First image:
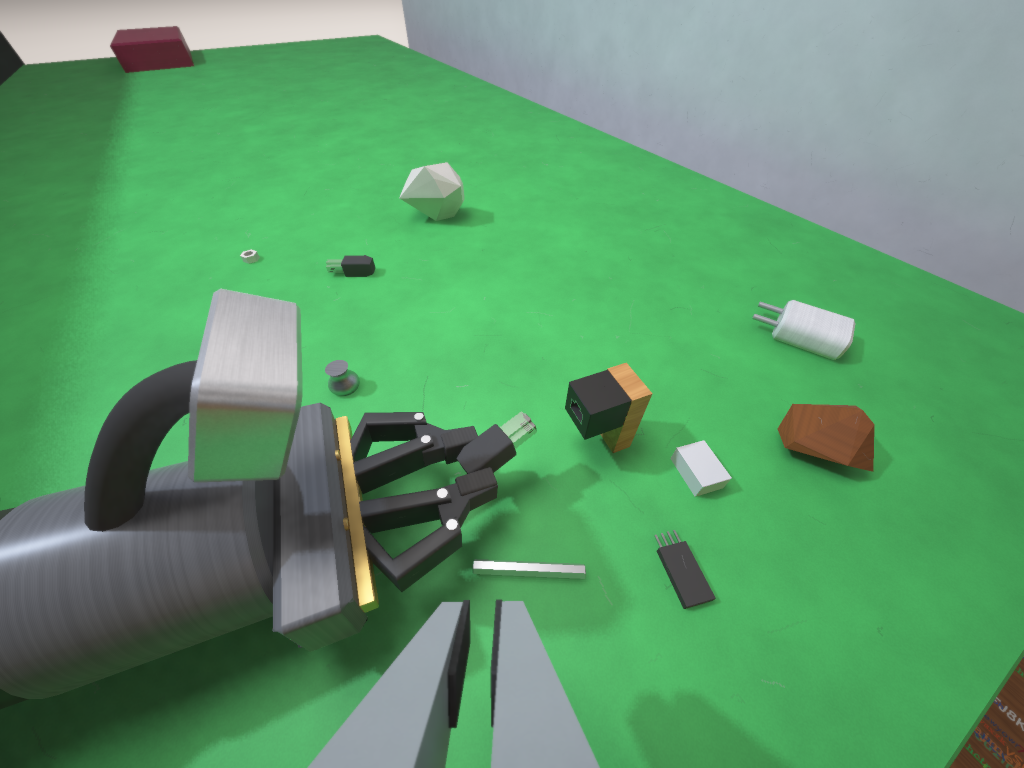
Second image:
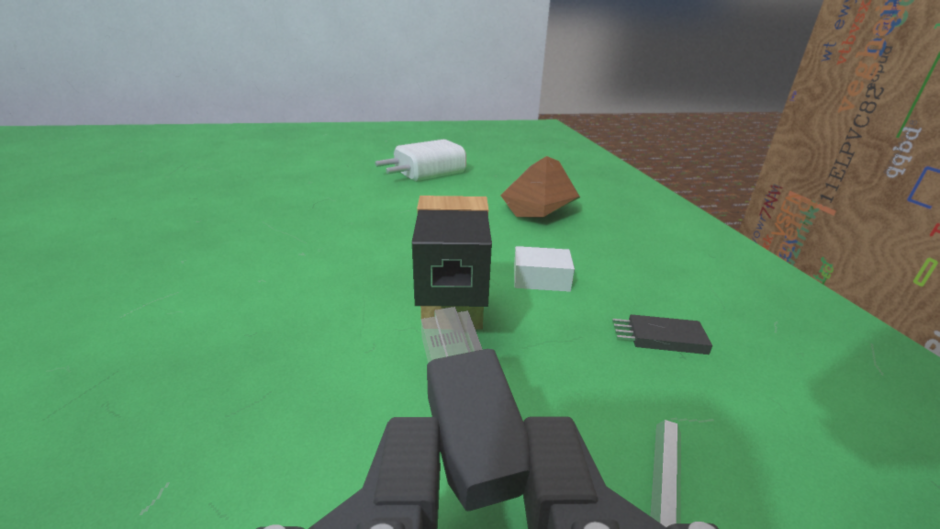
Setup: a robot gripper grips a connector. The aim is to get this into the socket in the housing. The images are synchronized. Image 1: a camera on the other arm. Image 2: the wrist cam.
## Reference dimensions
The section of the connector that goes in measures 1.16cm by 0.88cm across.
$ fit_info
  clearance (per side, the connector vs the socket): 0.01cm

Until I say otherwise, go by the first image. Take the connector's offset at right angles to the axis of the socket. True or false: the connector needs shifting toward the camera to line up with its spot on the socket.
False
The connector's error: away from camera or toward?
Toward the camera.
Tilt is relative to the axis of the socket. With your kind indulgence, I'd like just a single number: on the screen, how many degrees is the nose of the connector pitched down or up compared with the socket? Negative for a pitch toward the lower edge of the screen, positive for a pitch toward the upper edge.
+18°
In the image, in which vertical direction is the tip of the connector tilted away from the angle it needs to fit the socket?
Up
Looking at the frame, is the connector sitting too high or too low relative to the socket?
Too high
